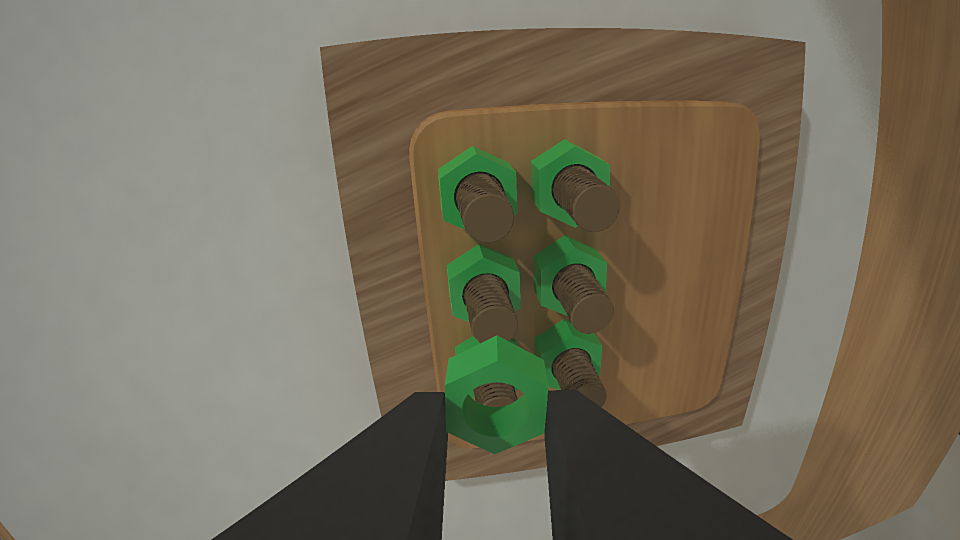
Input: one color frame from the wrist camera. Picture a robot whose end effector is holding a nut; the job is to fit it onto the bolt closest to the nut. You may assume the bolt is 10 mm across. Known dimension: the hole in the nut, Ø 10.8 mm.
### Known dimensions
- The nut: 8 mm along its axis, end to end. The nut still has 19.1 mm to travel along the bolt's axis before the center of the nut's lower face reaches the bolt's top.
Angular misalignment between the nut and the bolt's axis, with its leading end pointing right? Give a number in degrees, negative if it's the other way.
+7

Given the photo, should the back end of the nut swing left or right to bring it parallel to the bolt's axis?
right

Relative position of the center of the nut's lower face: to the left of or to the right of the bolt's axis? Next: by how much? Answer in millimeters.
left, 2.5 mm

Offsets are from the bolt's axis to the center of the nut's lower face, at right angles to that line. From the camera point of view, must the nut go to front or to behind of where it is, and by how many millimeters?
To behind, 1.3 mm

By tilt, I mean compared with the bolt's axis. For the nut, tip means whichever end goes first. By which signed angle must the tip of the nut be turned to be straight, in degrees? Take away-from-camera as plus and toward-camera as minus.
-6°

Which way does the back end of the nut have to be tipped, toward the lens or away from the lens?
Away from the lens

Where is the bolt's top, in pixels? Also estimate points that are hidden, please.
(495, 327)

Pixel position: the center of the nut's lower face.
(495, 381)

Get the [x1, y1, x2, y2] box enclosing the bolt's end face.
[471, 307, 518, 347]

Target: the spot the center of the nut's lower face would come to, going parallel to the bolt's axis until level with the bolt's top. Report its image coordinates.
(481, 325)
